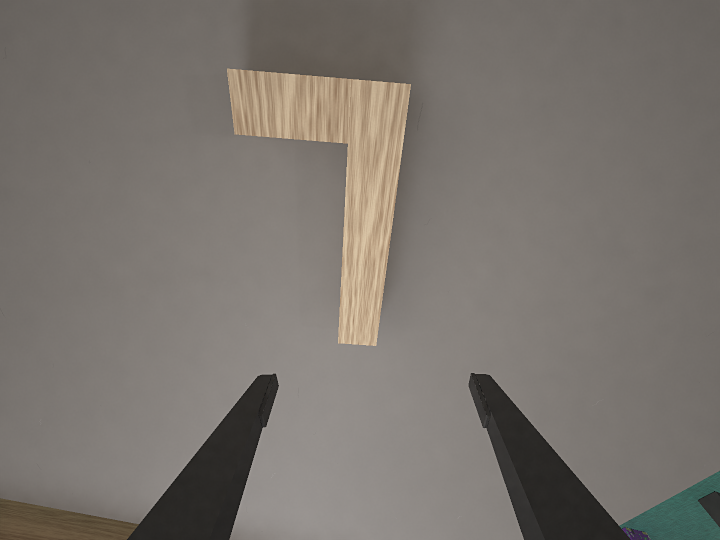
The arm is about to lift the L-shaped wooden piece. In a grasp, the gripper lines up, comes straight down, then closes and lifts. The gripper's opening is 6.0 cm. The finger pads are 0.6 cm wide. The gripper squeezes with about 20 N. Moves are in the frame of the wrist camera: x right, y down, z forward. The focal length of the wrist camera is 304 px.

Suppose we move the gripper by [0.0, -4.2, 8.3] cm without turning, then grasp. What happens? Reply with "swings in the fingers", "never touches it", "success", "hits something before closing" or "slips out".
success

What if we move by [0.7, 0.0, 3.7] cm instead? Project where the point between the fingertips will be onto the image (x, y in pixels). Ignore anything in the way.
[385, 348]

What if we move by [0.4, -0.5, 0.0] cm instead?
[384, 363]

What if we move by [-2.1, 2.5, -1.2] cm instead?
[297, 485]

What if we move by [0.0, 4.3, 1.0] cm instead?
[371, 492]

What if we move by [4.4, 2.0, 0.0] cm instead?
[511, 443]

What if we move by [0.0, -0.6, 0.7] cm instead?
[371, 352]

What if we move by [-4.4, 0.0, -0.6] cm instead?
[224, 386]

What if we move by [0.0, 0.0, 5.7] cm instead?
[367, 338]
